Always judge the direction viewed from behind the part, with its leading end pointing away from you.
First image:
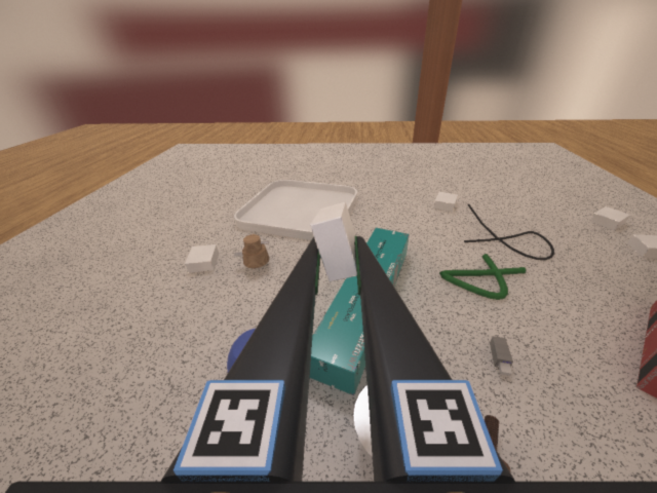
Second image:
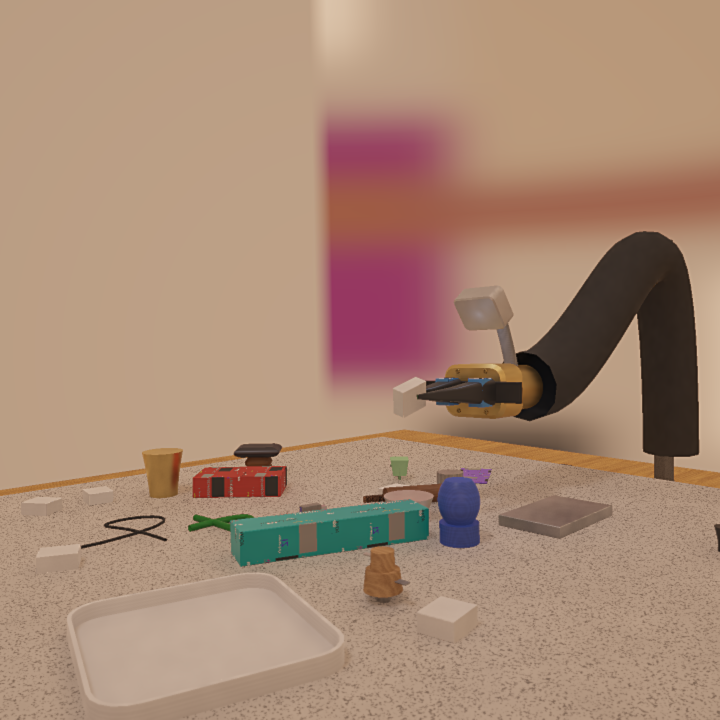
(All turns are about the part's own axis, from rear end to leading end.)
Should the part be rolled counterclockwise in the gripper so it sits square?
No

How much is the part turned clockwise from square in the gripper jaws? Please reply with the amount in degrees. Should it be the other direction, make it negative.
-16.6
